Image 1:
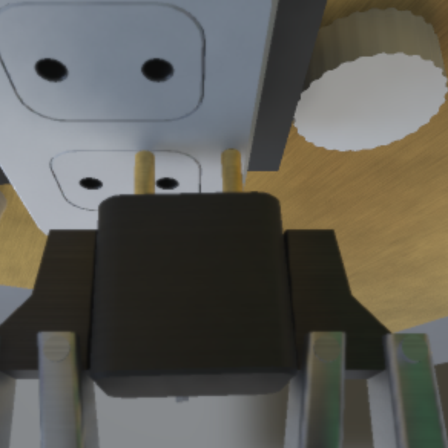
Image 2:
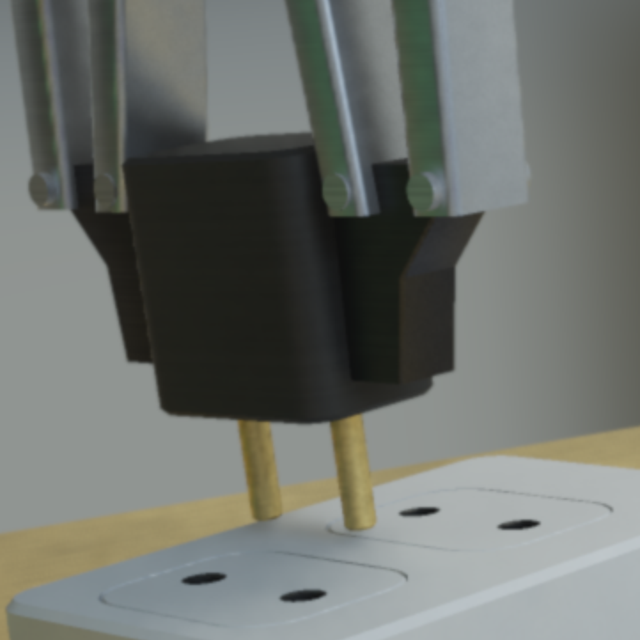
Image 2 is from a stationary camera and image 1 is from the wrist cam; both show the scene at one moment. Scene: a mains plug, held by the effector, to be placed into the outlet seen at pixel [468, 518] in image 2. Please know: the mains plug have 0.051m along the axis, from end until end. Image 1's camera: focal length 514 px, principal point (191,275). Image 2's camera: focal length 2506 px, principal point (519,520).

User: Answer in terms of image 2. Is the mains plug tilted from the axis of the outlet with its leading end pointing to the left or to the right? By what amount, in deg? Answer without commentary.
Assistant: 2° right
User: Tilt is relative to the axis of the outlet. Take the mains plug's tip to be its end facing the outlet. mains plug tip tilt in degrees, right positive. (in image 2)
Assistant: 2
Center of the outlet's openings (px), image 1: (129,183)
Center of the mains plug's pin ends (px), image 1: (187,153)
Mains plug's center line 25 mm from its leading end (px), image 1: (190,256)
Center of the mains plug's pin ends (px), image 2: (313,522)
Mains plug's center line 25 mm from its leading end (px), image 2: (287,341)
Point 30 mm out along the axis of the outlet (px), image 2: (447,299)
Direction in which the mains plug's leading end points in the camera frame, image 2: [0.12, 0.97, 0.23]
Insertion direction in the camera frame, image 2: [0.09, 0.97, 0.23]
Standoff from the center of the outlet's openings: 1 mm
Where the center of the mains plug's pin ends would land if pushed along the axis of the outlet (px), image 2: (314,532)
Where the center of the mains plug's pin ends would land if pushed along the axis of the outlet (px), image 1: (187,148)
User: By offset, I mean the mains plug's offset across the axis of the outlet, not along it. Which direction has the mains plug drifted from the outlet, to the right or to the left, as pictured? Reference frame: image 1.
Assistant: It has drifted to the right.
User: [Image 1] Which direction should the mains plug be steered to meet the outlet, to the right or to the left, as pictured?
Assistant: It should be steered to the left.
